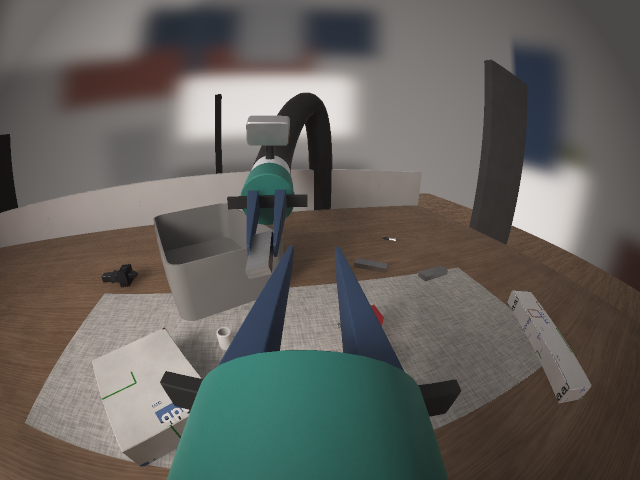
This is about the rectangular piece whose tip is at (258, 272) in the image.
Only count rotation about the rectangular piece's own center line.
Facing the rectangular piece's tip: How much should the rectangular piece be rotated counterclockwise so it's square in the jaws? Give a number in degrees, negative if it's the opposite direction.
-16

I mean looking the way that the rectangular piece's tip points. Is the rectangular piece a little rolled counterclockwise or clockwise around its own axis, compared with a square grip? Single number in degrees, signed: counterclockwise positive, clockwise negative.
-16
